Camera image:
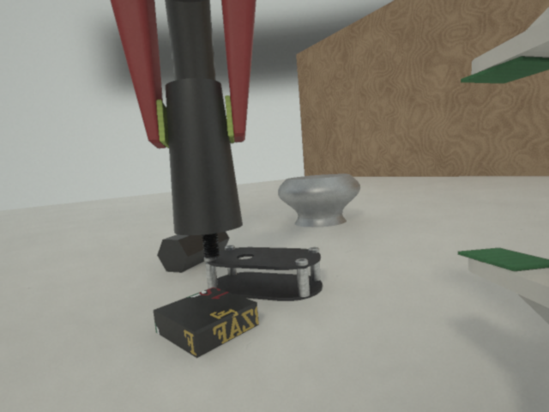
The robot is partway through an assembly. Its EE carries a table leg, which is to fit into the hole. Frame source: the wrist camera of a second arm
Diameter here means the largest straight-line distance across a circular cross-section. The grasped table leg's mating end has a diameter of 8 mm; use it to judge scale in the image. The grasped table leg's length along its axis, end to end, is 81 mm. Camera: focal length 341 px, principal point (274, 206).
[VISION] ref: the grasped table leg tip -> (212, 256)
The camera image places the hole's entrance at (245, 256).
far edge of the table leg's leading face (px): (212, 254)
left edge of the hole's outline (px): (236, 257)
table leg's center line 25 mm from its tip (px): (206, 206)
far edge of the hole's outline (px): (244, 254)
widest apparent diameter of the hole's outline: 18 px
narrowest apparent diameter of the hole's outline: 5 px
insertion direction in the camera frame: [0.08, 0.99, 0.13]
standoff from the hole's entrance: 1.8 mm
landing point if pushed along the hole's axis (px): (212, 259)

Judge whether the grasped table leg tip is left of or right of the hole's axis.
left

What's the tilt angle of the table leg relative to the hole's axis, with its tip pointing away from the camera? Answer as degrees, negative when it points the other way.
-1
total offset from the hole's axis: 16.1 mm
